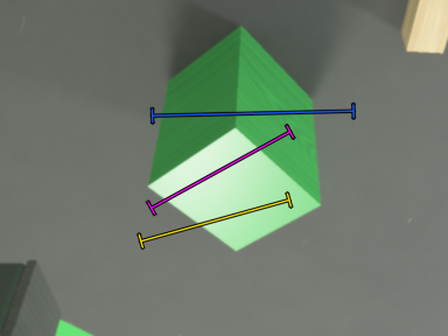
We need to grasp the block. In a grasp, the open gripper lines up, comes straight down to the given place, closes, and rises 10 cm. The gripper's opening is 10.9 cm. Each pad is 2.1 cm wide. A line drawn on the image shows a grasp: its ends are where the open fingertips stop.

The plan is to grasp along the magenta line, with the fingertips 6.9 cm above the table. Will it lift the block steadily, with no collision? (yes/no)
yes
